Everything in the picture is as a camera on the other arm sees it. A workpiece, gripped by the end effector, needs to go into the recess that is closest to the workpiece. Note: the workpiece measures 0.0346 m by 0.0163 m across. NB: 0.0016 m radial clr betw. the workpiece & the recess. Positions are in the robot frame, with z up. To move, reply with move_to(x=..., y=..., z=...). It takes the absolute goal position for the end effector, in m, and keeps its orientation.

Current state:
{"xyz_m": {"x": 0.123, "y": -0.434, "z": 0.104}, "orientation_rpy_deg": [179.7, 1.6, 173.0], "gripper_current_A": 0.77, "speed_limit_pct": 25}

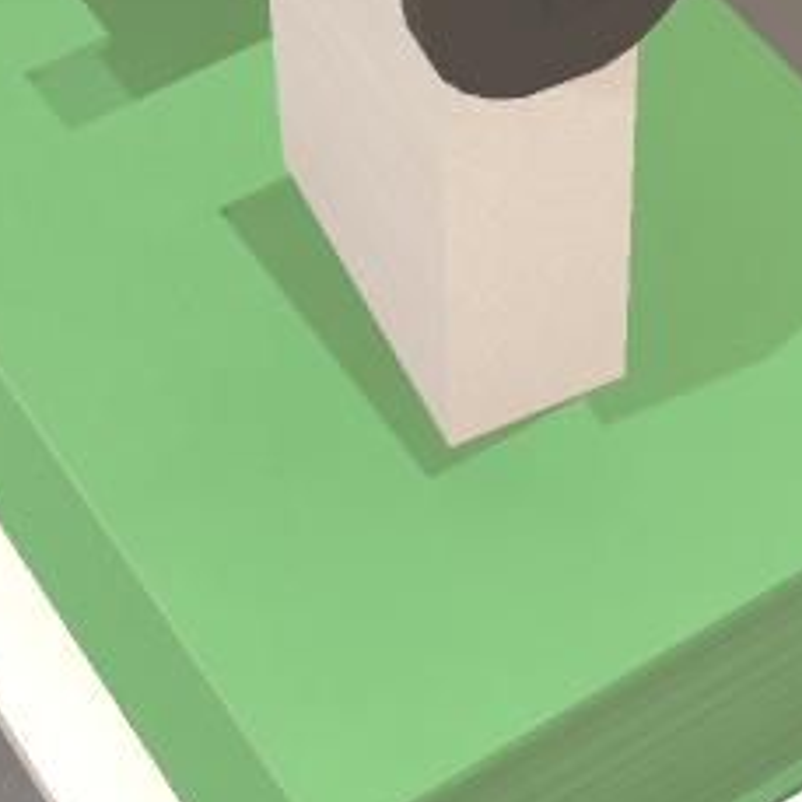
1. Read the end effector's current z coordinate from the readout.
0.104
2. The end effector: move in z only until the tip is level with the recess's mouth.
move_to(x=0.123, y=-0.434, z=0.089)
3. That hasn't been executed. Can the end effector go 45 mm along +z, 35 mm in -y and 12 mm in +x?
move_to(x=0.135, y=-0.469, z=0.149)
